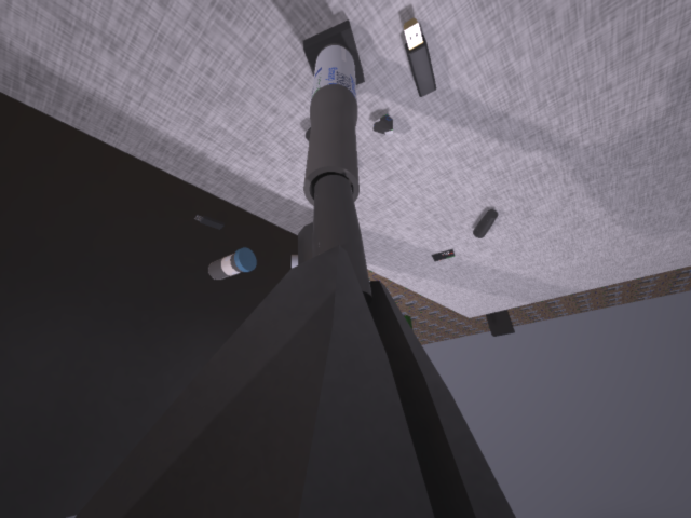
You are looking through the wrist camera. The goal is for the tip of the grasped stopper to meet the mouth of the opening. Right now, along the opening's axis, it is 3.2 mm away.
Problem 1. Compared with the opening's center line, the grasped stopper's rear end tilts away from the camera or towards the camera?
away
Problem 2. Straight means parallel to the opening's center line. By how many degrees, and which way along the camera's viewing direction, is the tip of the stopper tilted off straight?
6° toward the camera
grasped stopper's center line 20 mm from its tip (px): [336, 235]
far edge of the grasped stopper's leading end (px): [332, 201]
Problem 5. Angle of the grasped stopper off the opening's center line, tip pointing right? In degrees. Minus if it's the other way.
-5
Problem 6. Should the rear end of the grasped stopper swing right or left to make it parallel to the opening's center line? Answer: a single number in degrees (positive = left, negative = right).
5
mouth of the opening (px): [331, 190]
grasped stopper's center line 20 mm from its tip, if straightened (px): [331, 230]
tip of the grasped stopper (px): [332, 188]
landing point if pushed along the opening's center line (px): [332, 183]
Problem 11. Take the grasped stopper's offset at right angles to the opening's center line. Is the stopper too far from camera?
No
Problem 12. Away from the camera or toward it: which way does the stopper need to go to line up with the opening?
away
